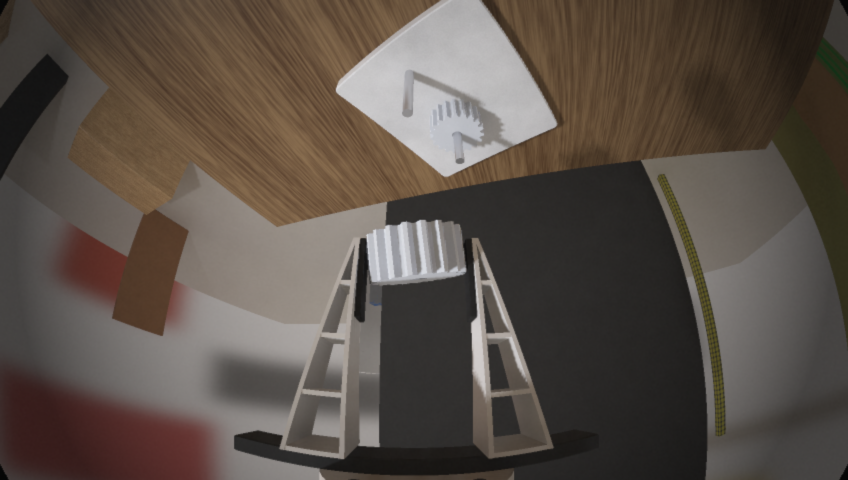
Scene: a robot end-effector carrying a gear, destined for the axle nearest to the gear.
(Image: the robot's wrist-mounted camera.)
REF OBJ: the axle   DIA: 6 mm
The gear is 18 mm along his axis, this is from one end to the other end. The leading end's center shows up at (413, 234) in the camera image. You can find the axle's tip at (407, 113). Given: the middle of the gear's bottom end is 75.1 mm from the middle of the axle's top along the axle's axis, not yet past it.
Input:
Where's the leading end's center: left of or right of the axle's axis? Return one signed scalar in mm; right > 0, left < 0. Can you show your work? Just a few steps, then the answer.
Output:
Leading end at (413, 234), axle at (407, 113)
Gap along the axis ≈ 75.1 mm
Pushed straight on, it lands at (414, 113)
Its miss has a component of 7.5 px right
Scale that way ≈ 1.83 px/mm
Offset = 7.5 / 1.83 = 4.1 mm
Answer: +4.1

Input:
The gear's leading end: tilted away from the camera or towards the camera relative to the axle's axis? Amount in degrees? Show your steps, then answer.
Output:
Leading end at (413, 234)
10 mm back along its center line: (416, 258)
If it were straight, that would be at (413, 256)
The difference has a component of 2.6 px away from the camera
At about 1.04 px/mm, that's 2.6 / 1.04 = 2.5 mm
Its rear end leans asin(2.5 / 10) = 14° that way, so its leading end points towards the camera
Answer: towards, 14°

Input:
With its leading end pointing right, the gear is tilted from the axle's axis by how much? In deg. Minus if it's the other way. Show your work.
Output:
Leading end at (413, 234)
10 mm back along its center line: (416, 258)
If it were straight, that would be at (413, 256)
The difference has a component of 3.2 px right
At about 2.57 px/mm, that's 3.2 / 2.57 = 1.2 mm
Its rear end leans asin(1.2 / 10) = 7° that way, so its leading end points left
Answer: -7

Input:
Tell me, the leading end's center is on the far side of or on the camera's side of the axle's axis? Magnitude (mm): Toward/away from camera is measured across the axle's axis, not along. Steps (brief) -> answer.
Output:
Leading end at (413, 234), axle at (407, 113)
Gap along the axis ≈ 75.1 mm
Pushed straight on, it lands at (414, 113)
Its miss has a component of 0.3 px away from the camera
Scale that way ≈ 1.39 px/mm
Offset = 0.3 / 1.39 = 0.2 mm
Answer: far side, 0.2 mm
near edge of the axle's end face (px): (407, 109)
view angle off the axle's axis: 39°
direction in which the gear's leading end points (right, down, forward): [-0.12, -0.97, 0.21]
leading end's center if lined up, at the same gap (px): (403, 233)
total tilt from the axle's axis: 16°
